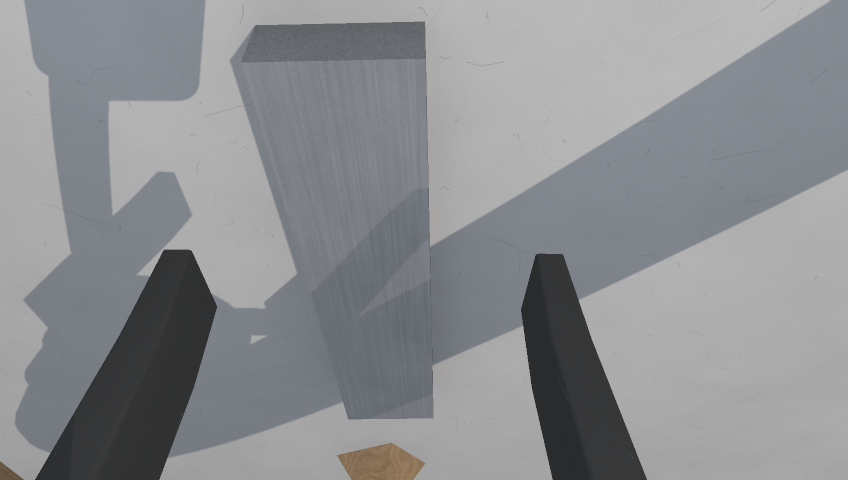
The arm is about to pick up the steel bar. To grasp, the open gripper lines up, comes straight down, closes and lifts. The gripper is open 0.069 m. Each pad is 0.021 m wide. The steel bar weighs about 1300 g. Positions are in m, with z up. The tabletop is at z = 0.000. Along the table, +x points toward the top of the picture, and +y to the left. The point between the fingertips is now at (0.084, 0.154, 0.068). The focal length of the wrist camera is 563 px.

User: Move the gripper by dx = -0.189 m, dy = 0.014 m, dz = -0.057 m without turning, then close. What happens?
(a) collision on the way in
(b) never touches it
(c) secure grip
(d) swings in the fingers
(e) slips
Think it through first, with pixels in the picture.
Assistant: Open fingertips: (309, 407) and (439, 408)
Their height above the table: 0.011 m
Way in: clear.
The fingers overlap it by 0.007 m from their tips.
Width at the pads: 0.044 m
Once gripped, the pads press on it head-on.
Weight: about 1300 g
Center of mass: (373, 286), 0.102 m horizontally from the middle of where it's gripped
That's more twist than the pads can resist.
Answer: d
